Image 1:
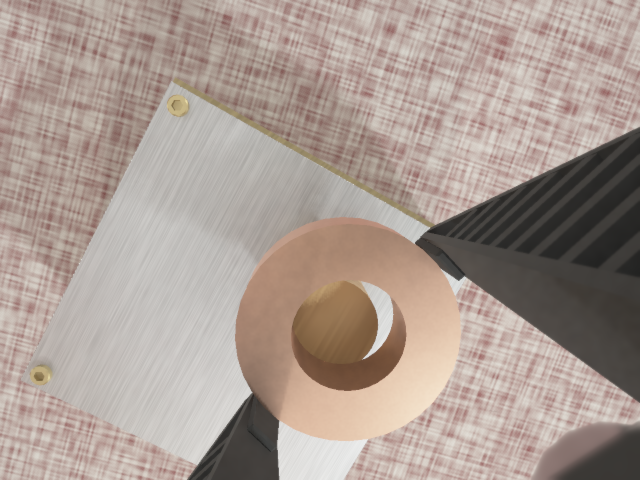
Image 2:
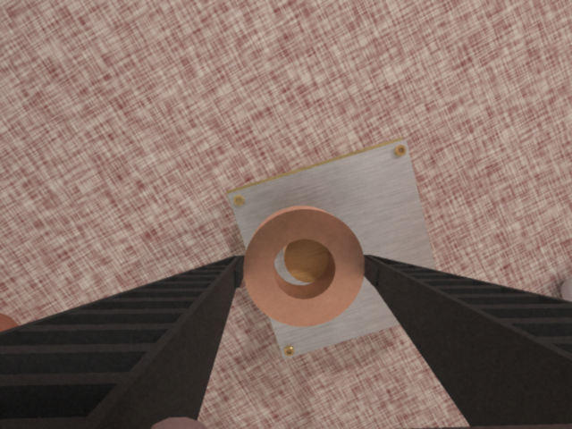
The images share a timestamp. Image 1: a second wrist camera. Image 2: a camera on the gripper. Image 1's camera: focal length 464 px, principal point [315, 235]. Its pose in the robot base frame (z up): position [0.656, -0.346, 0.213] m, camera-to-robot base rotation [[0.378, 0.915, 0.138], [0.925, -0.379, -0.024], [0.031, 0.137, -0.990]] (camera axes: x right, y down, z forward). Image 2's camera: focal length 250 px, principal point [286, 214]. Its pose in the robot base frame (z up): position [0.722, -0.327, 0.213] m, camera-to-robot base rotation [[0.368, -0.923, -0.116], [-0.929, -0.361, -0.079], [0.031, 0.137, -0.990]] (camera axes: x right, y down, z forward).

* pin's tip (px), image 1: [329, 326]
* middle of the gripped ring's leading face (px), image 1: [342, 315]
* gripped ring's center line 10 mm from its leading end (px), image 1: [346, 329]
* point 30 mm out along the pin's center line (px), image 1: [340, 379]
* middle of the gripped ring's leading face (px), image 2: [301, 258]
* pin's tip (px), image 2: [310, 257]
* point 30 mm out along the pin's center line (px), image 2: [321, 284]
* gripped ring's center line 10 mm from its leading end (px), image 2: [303, 266]
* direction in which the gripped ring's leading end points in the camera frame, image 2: [-0.03, -0.13, 0.99]
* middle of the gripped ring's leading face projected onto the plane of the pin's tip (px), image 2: [300, 258]
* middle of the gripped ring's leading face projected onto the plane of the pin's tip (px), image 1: [342, 314]
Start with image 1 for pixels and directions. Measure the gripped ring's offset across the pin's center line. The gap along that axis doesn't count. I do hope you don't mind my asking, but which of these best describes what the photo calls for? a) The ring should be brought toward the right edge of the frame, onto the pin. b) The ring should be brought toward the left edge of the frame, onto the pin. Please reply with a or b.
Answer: b
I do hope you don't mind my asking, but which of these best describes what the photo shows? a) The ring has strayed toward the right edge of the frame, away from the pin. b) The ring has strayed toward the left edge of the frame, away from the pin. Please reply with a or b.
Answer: a
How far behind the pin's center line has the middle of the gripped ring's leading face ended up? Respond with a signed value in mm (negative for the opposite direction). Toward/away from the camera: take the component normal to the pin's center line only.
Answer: -2
